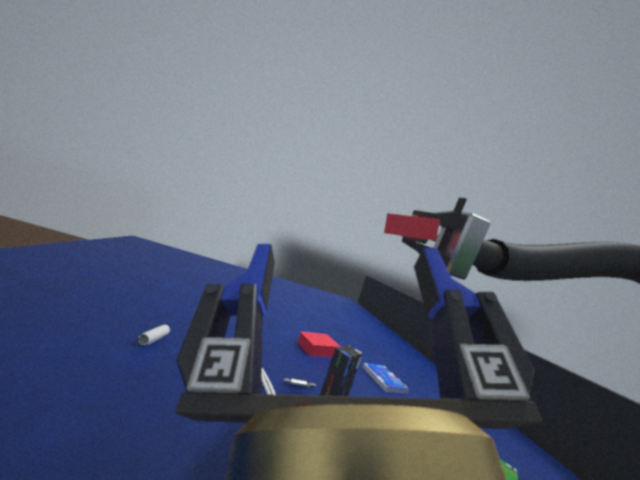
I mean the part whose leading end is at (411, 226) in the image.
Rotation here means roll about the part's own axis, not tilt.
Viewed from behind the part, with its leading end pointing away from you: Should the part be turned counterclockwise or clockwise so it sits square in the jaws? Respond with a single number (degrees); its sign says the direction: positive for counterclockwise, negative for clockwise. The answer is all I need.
+12
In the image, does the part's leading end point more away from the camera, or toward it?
Toward
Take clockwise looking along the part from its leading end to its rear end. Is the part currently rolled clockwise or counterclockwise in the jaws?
Counterclockwise
